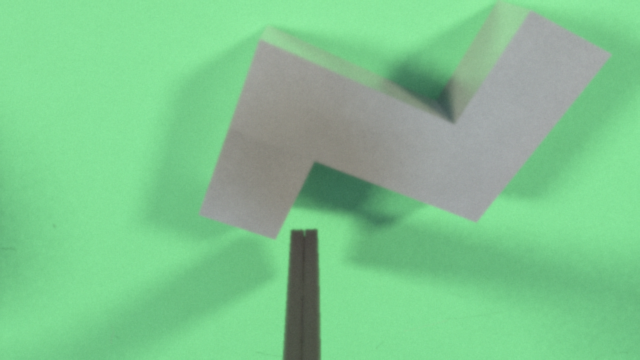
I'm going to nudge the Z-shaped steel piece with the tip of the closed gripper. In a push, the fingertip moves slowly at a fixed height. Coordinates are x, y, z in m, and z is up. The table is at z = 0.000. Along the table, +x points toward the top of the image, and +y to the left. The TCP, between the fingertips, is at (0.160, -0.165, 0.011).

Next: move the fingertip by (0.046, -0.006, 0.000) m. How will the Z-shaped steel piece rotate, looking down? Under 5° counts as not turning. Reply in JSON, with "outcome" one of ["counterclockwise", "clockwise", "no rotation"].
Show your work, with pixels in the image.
The push goes from (305, 253) to (326, 112).
In the image, it goes mostly up.
The center of mass is at (378, 129). Projected to the push's height, it's at (379, 133).
The push's line passes left of the center of mass.
Pushing up, left of the center of mass, turns it clockwise.
Answer: {"outcome": "clockwise"}
